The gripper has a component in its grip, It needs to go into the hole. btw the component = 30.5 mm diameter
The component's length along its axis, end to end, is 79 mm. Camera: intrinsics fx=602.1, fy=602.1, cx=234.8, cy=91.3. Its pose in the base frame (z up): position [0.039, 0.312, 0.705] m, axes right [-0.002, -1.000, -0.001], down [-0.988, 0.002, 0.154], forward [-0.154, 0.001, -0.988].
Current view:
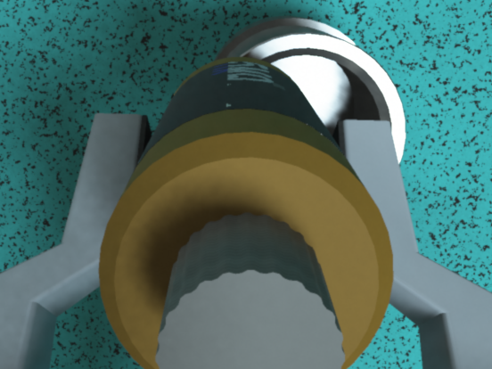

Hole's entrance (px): [304, 135]
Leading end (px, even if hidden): [238, 128]
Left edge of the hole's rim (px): [225, 135]
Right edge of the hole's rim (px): [383, 135]
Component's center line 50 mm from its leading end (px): [243, 220]
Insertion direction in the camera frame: [0.00, -0.15, 0.99]
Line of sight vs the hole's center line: 14.5°
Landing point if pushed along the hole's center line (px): [238, 120]

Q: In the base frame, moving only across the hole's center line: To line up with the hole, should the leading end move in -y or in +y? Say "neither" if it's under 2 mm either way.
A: -y

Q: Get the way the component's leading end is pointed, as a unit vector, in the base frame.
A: [0.02, 0.01, -1.00]

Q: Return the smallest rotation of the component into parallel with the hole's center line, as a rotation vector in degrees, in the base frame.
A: [0, 1, 0]

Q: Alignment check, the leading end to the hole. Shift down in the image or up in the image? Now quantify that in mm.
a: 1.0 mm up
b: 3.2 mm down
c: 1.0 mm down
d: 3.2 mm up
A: b

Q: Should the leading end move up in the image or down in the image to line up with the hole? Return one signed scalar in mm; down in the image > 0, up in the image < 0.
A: 3.2

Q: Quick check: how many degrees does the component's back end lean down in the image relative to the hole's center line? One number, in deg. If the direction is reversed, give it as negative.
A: 1.3

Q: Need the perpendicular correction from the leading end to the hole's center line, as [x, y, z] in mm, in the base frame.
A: [-3.2, -14.6, 0.0]

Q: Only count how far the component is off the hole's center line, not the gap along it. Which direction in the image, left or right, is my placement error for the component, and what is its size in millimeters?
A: Left, 14.6 mm

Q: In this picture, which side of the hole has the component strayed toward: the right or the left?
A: It has strayed toward the left.

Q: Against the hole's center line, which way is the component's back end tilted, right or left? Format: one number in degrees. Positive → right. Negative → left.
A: 0.4
